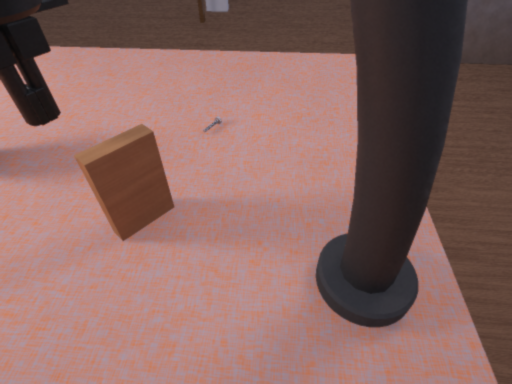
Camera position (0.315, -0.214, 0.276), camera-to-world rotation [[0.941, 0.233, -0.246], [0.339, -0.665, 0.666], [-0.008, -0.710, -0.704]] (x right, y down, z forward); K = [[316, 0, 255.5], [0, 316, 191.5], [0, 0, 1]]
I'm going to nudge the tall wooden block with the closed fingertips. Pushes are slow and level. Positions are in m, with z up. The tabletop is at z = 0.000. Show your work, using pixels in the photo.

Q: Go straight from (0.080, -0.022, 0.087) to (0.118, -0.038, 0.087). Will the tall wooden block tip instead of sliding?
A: Center of mass: (132, 185)
Path: (103, 144) to (124, 161)
The push is 0.087 m up, and the edge of the base is 0.010 m past the center of mass.
Tipping takes table friction over about 0.1, and most tables have more.
Answer: Yes
